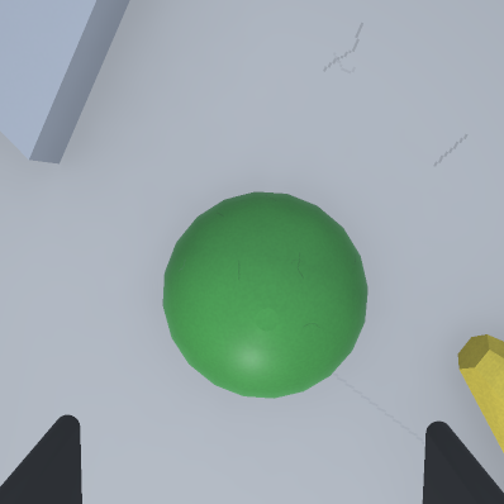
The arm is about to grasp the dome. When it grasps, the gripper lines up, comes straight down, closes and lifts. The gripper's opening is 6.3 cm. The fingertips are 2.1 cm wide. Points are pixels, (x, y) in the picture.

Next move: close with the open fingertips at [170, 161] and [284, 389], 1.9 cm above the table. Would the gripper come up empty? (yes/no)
yes
